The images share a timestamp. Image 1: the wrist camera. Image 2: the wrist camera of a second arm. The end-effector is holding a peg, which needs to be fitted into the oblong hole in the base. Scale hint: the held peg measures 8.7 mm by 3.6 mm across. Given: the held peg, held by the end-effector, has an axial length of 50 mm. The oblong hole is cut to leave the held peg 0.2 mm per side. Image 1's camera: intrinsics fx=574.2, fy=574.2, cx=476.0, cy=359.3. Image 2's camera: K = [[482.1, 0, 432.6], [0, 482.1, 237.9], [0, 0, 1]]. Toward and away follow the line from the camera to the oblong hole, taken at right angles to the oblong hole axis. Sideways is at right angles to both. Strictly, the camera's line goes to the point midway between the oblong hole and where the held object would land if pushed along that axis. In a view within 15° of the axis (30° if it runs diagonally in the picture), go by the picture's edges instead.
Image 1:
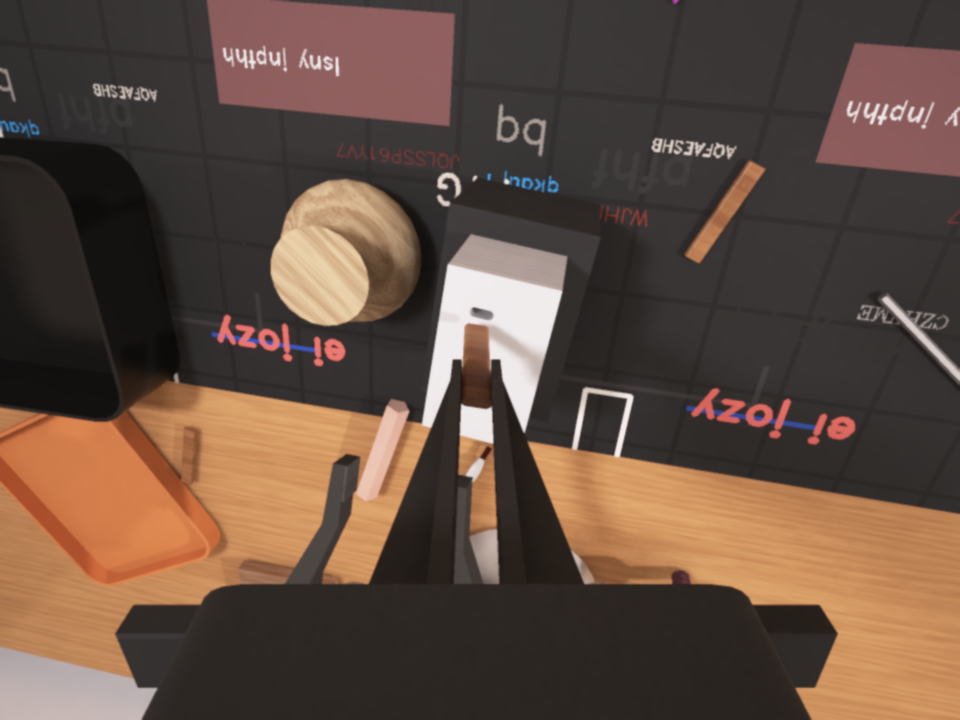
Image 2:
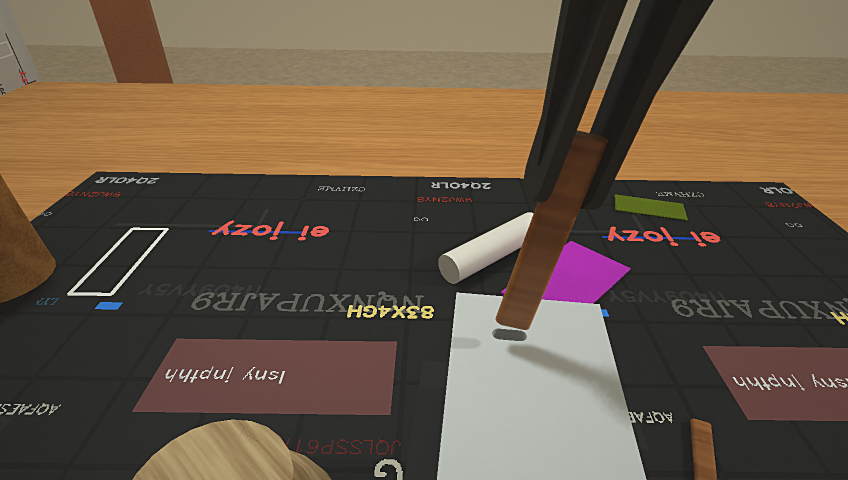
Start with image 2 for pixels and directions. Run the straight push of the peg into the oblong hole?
Not yet. Tilt the peg's tail end 10° left and 3° closer to the camera, pivoting on its tip. Shift the peg 2.9 mm farther from the camera. Then push it straight in.
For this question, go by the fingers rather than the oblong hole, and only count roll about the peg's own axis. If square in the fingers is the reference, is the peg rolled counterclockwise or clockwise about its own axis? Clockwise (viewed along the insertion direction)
Clockwise
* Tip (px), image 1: (476, 328)
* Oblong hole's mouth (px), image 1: (481, 313)
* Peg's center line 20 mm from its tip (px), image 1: (476, 354)
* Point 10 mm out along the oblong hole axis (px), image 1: (476, 324)
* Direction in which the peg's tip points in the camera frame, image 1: [0.00, -0.45, 0.89]
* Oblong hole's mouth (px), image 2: (509, 334)
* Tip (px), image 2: (512, 323)
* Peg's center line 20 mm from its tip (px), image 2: (537, 258)
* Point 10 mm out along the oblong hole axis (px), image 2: (513, 305)
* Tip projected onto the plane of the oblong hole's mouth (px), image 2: (509, 342)
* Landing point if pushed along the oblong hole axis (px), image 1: (479, 321)
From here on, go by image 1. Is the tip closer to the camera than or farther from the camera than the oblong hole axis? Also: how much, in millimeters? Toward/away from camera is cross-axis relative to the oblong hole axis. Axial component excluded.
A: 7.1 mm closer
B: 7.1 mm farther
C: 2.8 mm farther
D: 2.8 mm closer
C
